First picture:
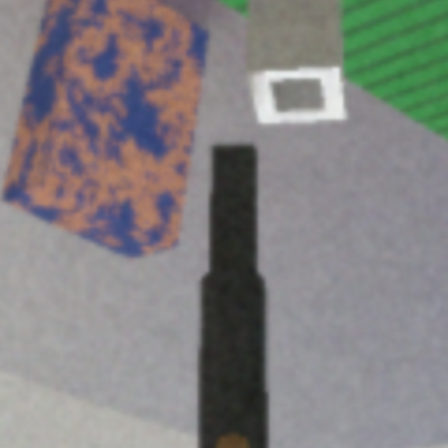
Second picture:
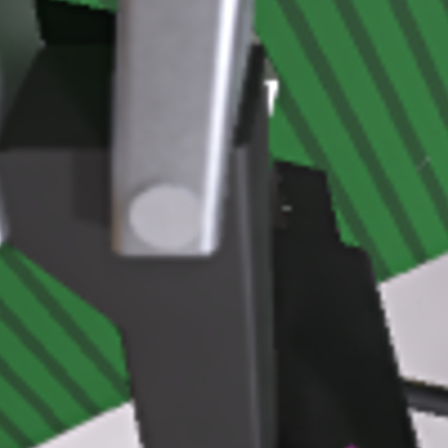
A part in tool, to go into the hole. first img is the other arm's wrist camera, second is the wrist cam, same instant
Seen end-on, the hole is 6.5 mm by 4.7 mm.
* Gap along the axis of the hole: 2.1 mm
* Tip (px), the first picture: (234, 161)
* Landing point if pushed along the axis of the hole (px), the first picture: (234, 142)
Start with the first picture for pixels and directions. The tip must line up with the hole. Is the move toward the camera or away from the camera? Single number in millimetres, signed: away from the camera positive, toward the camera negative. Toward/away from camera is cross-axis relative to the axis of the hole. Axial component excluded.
-9.8
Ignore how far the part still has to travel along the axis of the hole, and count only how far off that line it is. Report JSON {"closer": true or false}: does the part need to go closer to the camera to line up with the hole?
{"closer": true}
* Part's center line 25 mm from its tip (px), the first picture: (234, 390)
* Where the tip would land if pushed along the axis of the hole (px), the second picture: (288, 169)
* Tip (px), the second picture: (293, 179)
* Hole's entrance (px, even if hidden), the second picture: (225, 110)
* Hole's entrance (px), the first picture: (297, 96)
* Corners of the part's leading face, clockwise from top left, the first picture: (210, 143), (256, 143), (256, 179), (212, 179)
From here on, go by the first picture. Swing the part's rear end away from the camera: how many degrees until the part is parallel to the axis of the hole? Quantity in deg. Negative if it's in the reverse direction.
+9.8
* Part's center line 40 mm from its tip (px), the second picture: (339, 406)
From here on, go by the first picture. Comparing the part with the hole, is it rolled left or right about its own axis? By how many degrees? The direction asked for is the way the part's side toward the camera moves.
Right, 6.8°
